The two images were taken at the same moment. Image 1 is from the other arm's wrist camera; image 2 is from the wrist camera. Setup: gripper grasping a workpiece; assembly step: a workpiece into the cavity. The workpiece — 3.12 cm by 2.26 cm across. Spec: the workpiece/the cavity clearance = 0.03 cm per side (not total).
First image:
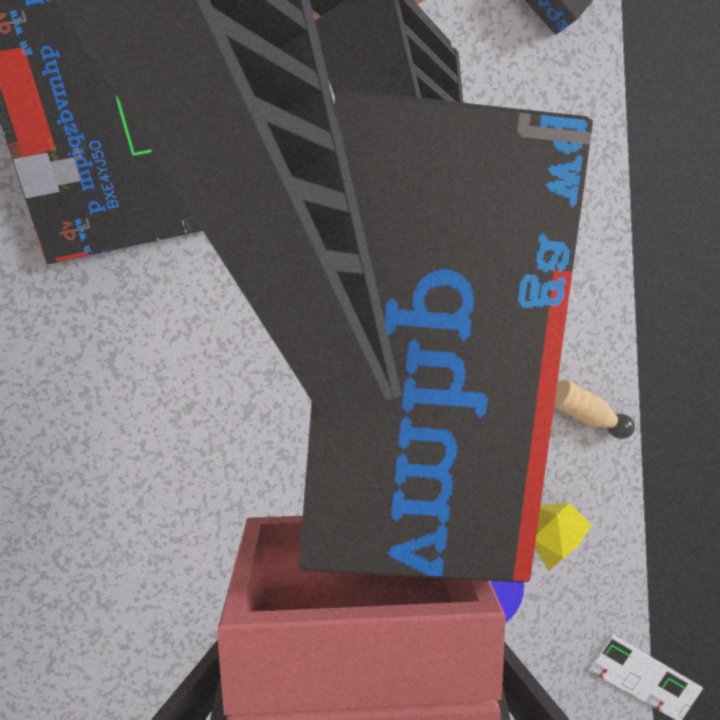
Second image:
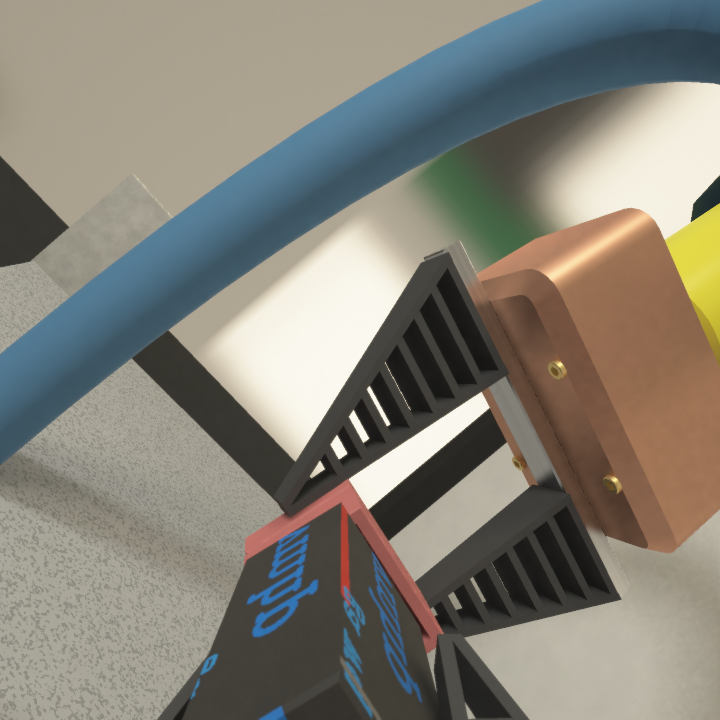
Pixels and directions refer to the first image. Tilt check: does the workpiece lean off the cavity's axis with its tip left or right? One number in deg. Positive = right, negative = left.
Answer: -6
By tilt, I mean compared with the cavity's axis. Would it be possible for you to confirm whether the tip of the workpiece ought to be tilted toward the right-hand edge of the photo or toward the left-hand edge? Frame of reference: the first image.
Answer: It ought to be tilted toward the right-hand edge.
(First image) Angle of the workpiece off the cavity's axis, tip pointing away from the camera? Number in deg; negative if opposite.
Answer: -6
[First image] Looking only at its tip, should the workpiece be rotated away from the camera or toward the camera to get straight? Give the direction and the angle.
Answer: Away from the camera, 6°
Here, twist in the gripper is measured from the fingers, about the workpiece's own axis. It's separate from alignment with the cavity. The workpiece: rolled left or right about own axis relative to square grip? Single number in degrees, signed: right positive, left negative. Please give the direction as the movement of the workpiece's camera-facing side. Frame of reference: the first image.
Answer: 31
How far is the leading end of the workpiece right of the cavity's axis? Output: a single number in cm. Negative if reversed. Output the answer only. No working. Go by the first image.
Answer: 0.7
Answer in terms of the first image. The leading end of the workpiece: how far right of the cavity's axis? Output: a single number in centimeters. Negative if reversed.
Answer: 0.7
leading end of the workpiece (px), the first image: (404, 541)
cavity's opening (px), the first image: (357, 558)
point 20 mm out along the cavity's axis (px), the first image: (355, 435)
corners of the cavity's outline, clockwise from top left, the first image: (260, 523), (446, 516), (479, 601), (242, 612)
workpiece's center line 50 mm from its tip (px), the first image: (439, 204)
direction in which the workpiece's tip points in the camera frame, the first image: [-0.09, 0.99, 0.14]
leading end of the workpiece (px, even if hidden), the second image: (334, 592)
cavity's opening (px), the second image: (348, 613)
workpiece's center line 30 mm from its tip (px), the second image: (331, 677)
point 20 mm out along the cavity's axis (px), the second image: (365, 669)
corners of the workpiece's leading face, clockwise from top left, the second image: (251, 559), (340, 505), (415, 624), (327, 677)
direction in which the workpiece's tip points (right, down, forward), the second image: [-0.03, -0.06, 1.00]
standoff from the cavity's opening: 0.3 cm
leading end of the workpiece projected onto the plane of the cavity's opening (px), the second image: (332, 586)
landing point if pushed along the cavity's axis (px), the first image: (404, 557)
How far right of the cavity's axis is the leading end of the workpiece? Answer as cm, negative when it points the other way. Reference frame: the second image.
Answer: -0.2
